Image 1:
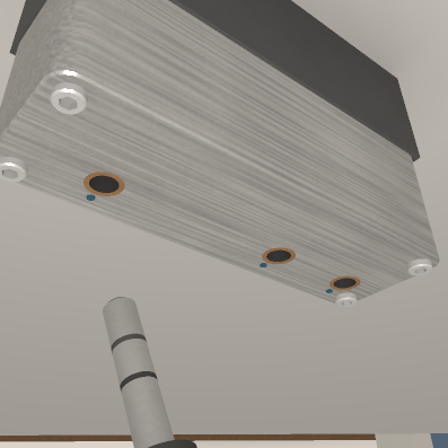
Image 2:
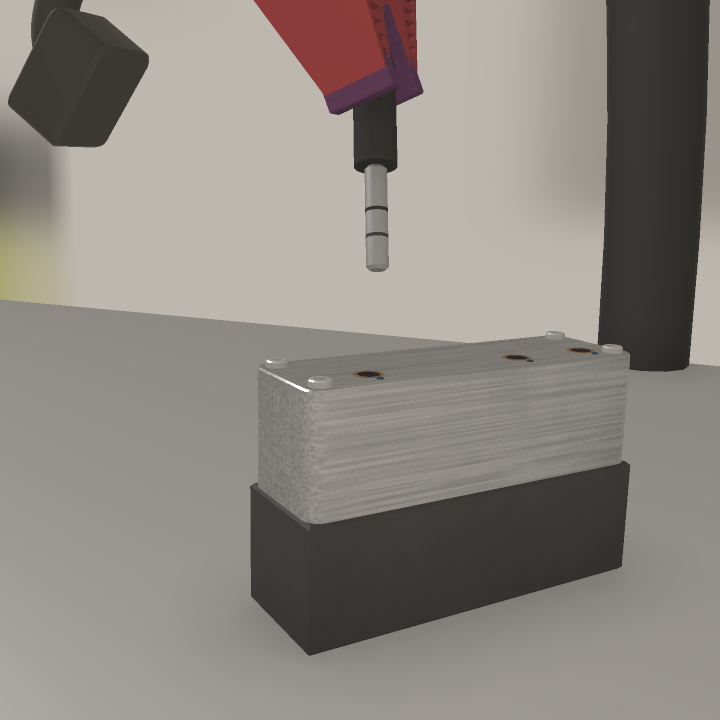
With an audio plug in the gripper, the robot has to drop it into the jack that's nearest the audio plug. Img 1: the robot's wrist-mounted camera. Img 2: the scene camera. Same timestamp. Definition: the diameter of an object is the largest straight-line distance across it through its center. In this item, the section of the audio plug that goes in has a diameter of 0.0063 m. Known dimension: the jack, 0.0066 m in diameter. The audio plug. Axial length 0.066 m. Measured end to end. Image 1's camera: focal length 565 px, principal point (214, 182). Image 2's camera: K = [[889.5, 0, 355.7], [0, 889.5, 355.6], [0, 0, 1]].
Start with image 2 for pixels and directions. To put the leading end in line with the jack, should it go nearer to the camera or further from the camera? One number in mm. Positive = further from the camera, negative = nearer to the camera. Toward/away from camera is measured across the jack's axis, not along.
-5.4
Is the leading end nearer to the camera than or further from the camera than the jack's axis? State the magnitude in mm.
further, 5.4 mm
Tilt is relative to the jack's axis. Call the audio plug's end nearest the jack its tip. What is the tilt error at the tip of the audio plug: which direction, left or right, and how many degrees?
Right, 2°
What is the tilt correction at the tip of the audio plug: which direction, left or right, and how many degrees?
Left, 2°
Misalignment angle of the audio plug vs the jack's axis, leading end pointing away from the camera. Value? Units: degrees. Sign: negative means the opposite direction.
-21
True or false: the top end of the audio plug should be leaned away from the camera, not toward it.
False
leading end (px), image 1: (118, 304)
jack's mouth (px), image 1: (104, 184)
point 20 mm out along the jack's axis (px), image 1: (93, 265)
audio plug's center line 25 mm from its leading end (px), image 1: (150, 429)
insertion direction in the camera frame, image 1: [-0.01, -0.80, 0.59]
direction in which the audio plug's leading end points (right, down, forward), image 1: [-0.32, -0.66, 0.68]
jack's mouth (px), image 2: (368, 374)
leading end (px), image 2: (377, 270)
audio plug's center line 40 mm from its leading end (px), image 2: (375, 133)
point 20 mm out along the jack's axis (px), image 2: (370, 302)
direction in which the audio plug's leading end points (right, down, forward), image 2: [0.01, 0.99, -0.15]
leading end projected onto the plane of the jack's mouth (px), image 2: (375, 370)
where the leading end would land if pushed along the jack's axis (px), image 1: (130, 183)
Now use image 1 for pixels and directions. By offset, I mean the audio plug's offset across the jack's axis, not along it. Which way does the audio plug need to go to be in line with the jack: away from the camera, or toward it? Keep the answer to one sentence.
It needs to go away from the camera.
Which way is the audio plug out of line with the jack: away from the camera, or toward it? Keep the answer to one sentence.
It is out of line toward the camera.
